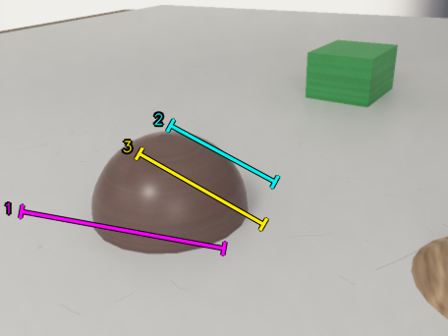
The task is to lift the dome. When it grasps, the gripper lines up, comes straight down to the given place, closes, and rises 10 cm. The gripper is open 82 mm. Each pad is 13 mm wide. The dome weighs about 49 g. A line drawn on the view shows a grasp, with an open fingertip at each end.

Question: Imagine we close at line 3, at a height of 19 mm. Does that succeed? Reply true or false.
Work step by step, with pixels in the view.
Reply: Open fingertips: [139, 153] and [263, 224]
Way in: a finger hits the dome at [137, 144].
Answer: false
